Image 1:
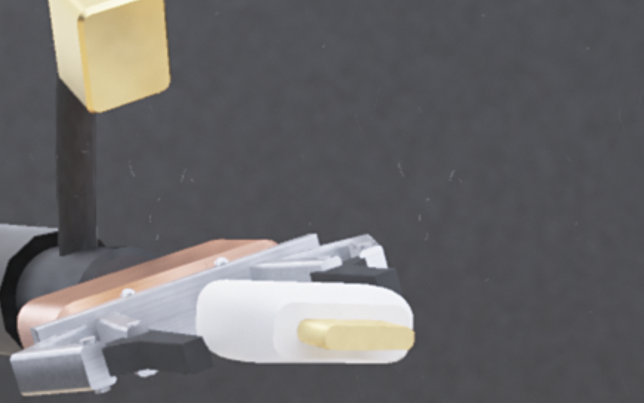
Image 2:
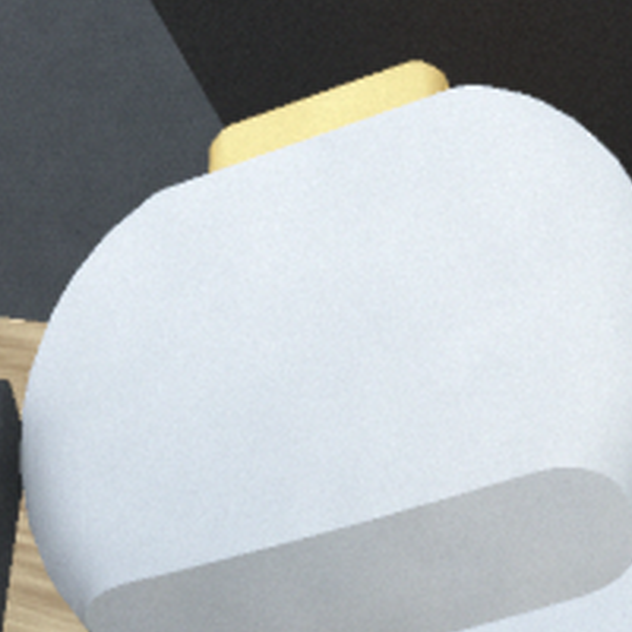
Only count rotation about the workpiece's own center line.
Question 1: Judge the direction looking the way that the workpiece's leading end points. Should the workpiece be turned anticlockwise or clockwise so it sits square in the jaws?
clockwise

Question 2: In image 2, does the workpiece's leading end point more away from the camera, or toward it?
away
